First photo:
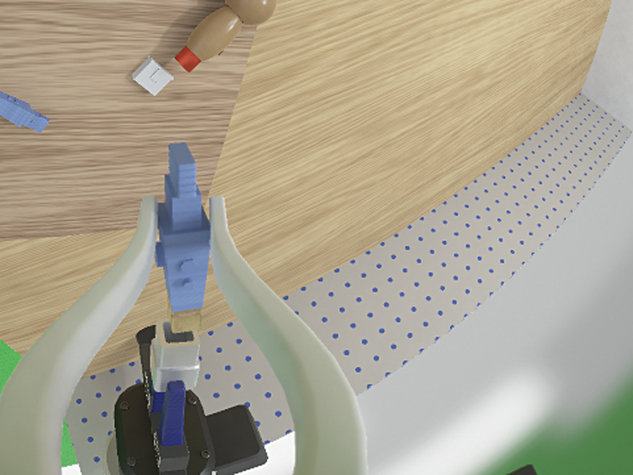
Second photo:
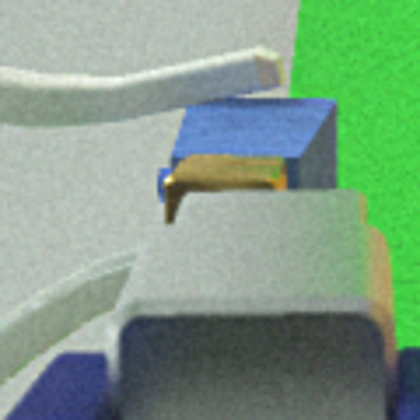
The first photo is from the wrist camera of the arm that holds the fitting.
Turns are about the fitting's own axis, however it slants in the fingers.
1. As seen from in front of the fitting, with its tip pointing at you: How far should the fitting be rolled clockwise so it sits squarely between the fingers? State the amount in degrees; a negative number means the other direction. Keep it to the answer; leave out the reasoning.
-12
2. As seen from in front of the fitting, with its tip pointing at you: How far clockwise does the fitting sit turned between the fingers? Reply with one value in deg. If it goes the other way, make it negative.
12
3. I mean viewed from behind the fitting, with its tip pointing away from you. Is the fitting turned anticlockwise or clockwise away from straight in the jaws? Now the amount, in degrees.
anticlockwise, 12°
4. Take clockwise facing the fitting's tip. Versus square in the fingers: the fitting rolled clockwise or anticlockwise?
clockwise
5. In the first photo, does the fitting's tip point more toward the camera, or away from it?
away
